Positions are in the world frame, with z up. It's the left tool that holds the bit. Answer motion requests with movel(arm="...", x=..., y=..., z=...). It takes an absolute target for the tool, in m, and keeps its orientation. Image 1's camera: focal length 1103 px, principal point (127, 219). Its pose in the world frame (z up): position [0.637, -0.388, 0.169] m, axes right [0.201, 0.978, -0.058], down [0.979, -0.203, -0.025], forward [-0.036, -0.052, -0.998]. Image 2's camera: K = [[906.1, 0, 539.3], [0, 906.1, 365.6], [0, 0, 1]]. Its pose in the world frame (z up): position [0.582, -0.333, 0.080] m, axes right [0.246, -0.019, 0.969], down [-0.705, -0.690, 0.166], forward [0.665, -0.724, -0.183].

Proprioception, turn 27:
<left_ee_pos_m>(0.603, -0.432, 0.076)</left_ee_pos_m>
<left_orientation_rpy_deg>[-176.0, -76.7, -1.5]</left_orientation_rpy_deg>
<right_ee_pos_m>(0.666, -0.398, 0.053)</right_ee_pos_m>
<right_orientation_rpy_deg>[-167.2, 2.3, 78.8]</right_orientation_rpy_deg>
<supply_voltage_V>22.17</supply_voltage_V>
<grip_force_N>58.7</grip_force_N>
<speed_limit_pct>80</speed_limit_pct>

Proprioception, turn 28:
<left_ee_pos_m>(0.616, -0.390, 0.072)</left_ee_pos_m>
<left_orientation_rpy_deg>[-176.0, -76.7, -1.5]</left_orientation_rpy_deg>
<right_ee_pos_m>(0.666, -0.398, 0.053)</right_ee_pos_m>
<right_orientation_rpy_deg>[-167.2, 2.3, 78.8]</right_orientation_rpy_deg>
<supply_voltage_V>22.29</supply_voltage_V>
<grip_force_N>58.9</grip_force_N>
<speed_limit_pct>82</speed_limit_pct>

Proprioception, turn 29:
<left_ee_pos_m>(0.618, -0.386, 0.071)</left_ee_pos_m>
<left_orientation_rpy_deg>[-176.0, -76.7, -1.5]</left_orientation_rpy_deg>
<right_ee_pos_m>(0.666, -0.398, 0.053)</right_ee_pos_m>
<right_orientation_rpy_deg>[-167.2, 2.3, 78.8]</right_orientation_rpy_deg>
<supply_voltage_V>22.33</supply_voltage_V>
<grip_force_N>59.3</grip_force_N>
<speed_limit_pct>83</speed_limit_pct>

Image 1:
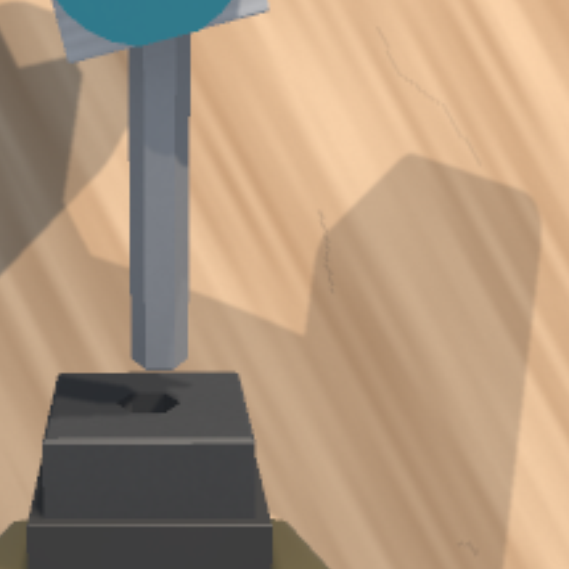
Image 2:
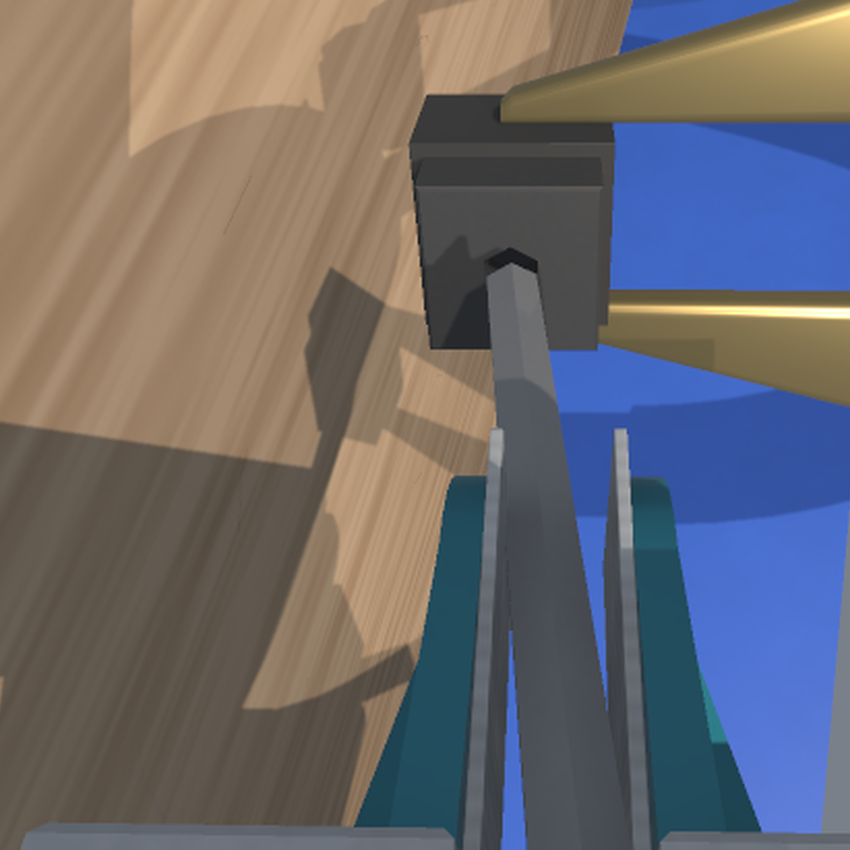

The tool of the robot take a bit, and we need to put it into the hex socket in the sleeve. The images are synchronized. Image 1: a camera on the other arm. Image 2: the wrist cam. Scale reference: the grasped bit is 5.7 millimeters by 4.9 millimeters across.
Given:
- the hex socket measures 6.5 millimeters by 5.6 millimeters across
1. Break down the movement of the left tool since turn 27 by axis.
(0.015, 0.046, -0.005)

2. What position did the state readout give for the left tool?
(0.618, -0.386, 0.071)
